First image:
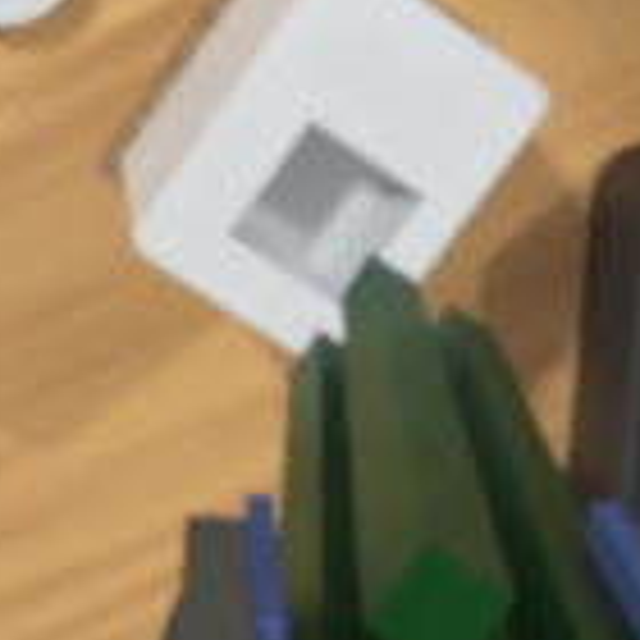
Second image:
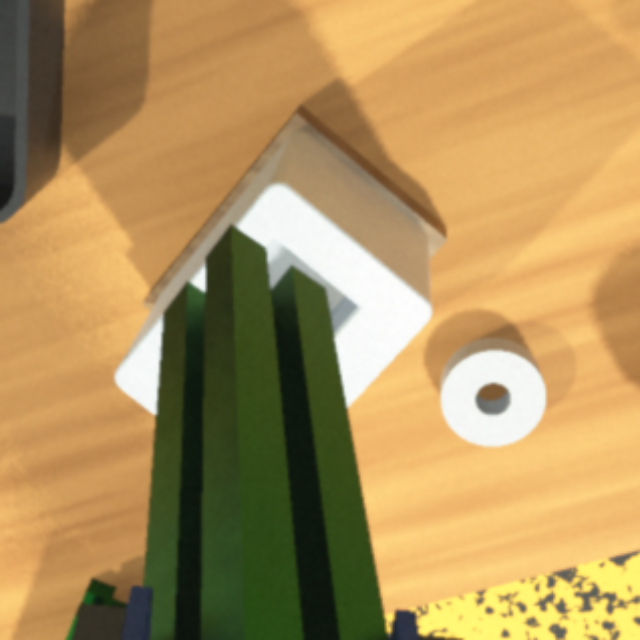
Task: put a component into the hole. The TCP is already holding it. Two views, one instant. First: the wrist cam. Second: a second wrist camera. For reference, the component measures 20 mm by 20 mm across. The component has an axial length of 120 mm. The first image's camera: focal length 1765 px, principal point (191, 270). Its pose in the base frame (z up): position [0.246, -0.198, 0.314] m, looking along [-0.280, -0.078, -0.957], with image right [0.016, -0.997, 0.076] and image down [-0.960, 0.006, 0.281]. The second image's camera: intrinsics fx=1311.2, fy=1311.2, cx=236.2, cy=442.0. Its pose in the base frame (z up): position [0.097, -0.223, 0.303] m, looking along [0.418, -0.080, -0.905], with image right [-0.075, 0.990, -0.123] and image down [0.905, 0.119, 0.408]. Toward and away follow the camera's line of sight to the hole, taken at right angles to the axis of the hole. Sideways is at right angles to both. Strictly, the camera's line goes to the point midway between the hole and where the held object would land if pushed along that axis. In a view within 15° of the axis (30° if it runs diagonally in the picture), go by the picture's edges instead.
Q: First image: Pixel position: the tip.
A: (391, 351)
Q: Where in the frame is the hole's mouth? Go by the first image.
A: (327, 219)
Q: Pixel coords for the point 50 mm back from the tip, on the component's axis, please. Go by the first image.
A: (410, 453)
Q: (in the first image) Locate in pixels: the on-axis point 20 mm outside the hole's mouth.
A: (348, 256)
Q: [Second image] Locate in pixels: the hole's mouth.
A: (281, 312)
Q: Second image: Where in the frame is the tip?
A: (244, 300)
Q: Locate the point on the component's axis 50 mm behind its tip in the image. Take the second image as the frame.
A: (251, 452)
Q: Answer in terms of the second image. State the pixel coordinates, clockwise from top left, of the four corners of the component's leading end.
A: (230, 223), (326, 287), (256, 372), (162, 312)
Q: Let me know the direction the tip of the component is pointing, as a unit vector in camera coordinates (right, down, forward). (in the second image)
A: [-0.02, -0.52, 0.86]
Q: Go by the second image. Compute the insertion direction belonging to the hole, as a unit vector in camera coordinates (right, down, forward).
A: [0.12, -0.41, 0.90]
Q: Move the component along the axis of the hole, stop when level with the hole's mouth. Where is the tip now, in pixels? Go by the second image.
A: (261, 254)
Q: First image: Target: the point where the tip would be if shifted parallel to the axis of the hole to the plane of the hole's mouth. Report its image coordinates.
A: (356, 291)
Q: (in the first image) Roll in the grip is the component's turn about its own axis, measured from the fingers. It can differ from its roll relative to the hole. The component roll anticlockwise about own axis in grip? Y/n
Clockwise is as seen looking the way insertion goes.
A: no
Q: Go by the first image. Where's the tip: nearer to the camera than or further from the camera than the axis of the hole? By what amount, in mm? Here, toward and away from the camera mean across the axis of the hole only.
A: further, 12.1 mm
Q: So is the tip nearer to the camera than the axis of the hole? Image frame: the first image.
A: no
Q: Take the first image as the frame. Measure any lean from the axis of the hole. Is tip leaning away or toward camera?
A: away
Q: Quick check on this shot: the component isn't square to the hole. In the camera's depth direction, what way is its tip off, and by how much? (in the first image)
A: Away from the camera, 9.7°
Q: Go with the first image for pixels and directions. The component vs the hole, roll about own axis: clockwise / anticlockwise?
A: anticlockwise
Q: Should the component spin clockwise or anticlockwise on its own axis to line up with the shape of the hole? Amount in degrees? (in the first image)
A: clockwise, 2.0°
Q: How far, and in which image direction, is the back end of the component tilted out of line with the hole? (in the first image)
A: 4.0° to the left
